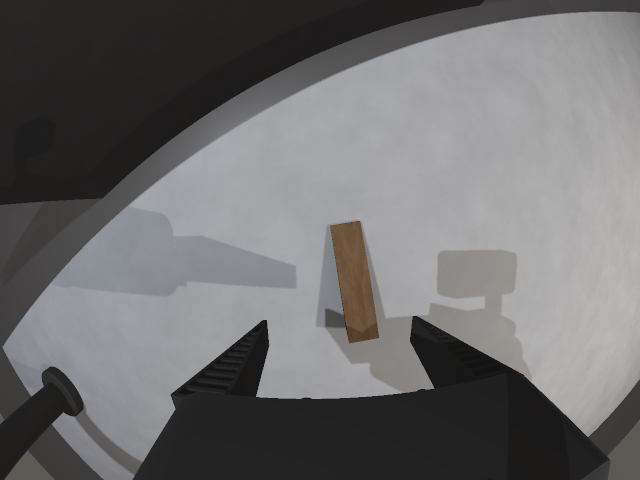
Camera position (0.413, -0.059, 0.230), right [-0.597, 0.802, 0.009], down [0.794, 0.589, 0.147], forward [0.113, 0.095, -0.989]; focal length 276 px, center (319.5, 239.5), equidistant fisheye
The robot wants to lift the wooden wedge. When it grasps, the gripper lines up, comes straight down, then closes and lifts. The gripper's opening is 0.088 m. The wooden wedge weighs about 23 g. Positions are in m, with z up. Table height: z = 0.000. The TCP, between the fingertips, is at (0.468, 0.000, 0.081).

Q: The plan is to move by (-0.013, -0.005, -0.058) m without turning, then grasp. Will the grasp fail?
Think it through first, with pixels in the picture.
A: Open fingertips: (283, 283) and (393, 281)
Their height above the table: 0.023 m
Way in: clear.
Between the pads: nothing. They close 0.004 m short of it.
Answer: Yes.
